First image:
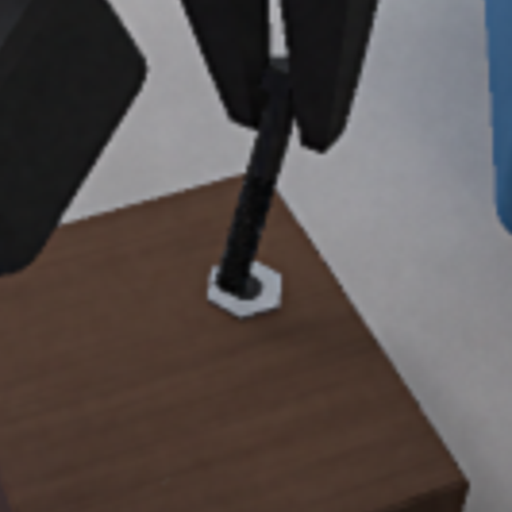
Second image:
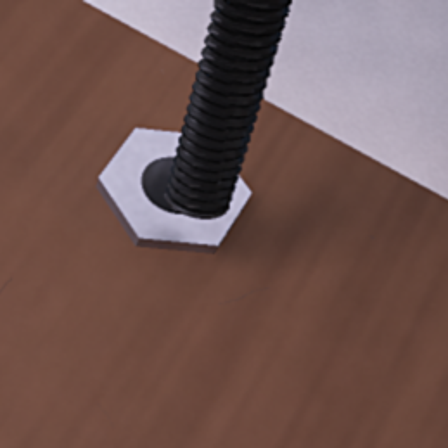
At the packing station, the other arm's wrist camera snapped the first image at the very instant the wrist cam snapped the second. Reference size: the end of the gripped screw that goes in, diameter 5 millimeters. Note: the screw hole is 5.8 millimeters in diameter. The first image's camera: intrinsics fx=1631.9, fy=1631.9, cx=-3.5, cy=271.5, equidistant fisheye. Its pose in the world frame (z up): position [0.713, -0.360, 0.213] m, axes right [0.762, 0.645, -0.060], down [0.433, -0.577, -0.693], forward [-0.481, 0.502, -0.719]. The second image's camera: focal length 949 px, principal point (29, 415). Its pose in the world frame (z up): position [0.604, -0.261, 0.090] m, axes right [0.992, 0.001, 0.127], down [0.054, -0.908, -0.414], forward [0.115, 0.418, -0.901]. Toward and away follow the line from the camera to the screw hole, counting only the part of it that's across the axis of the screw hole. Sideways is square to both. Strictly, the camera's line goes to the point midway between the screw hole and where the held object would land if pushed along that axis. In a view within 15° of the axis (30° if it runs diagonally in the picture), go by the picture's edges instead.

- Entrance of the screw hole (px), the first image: (245, 286)
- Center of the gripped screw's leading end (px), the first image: (229, 287)
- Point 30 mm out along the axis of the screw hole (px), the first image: (255, 139)
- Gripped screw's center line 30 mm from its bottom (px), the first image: (281, 107)
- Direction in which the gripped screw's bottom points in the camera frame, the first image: [-0.18, 0.85, 0.49]
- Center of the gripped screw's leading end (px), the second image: (196, 202)
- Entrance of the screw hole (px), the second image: (175, 185)
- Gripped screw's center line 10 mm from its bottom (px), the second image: (232, 73)
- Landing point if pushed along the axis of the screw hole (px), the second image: (181, 234)
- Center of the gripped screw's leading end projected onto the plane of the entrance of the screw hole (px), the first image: (228, 305)
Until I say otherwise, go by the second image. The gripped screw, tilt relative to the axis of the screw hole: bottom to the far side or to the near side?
Near side
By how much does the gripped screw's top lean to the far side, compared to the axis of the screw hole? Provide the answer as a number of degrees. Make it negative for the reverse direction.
+20.0
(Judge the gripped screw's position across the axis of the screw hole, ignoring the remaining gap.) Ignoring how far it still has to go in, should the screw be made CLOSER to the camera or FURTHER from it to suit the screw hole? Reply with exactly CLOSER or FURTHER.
FURTHER
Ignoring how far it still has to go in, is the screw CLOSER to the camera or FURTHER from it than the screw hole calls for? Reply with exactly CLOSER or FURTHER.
CLOSER
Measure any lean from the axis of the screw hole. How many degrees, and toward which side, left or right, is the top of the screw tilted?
7.9 degrees, left
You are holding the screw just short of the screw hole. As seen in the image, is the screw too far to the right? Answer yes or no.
Yes
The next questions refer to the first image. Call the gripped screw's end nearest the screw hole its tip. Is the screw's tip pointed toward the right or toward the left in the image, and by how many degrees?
Toward the left, 11.3°
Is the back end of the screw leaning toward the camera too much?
No
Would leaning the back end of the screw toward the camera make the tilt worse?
No
